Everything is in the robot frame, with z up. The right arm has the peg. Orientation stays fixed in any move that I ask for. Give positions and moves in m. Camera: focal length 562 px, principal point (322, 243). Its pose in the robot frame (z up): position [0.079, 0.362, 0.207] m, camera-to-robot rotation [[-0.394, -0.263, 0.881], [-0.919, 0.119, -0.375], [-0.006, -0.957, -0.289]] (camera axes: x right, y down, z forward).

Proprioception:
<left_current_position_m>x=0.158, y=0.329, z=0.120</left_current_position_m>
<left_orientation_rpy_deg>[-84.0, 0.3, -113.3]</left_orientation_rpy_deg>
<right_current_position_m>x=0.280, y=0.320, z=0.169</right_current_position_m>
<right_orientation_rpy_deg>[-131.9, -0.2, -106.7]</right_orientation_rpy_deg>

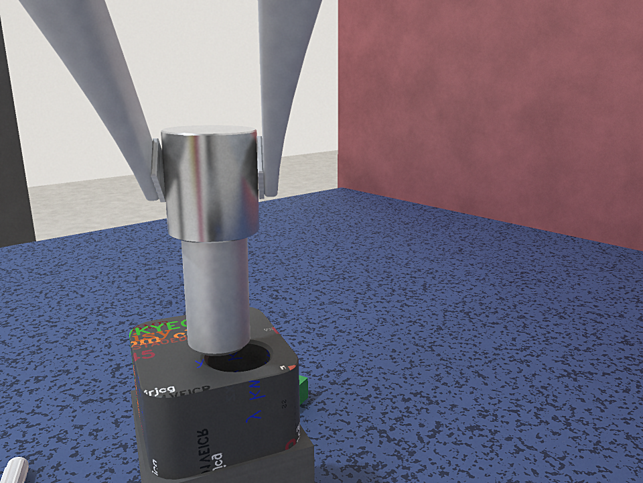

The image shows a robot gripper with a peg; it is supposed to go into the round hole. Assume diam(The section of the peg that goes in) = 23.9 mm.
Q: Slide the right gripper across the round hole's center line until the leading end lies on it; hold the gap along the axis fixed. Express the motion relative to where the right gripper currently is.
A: x=-0.002, y=-0.007, z=0.000
